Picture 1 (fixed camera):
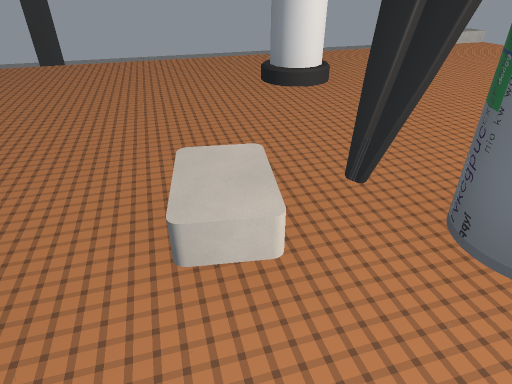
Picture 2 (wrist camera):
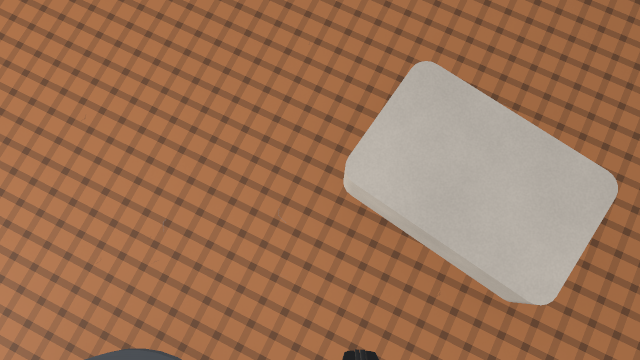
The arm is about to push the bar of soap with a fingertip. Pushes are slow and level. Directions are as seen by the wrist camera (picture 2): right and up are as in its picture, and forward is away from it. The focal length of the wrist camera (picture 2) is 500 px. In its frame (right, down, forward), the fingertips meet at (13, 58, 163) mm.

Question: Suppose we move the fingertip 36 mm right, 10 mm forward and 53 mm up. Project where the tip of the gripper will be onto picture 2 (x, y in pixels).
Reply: (461, 195)

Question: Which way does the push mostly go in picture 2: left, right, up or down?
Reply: up

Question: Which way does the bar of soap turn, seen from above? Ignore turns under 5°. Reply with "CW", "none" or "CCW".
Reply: none

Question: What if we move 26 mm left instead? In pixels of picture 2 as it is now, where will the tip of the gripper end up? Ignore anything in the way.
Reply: (279, 358)

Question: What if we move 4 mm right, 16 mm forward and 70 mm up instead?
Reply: (368, 147)
